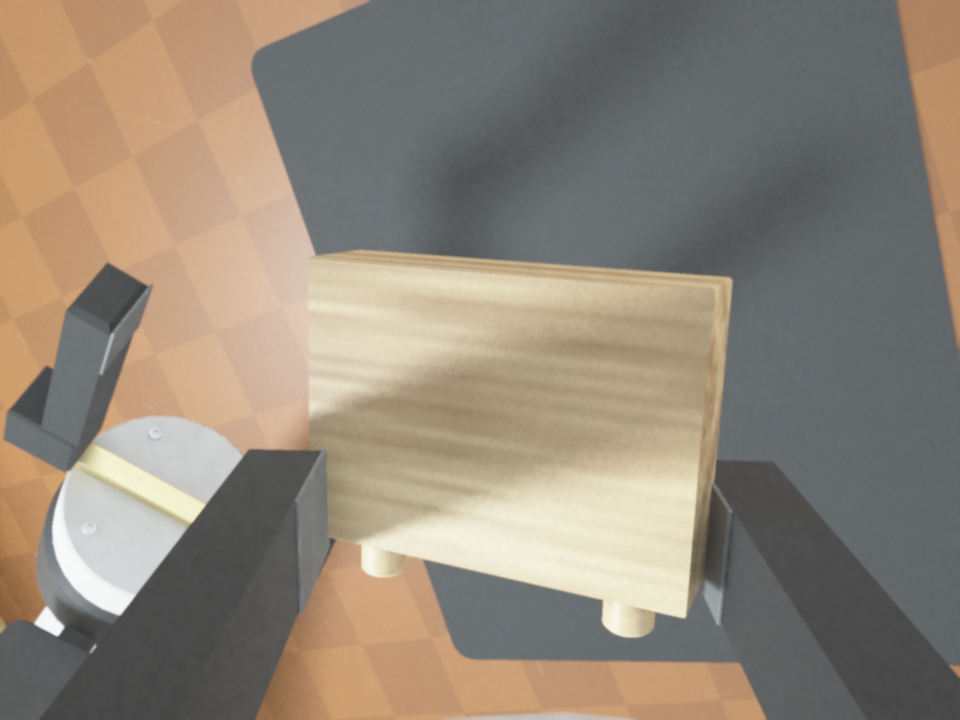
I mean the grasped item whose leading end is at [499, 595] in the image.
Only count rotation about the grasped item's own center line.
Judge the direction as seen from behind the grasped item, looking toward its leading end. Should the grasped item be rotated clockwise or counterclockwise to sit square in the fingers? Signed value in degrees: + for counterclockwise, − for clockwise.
23
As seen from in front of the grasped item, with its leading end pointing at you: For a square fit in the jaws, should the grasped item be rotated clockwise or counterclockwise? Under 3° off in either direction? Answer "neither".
Clockwise
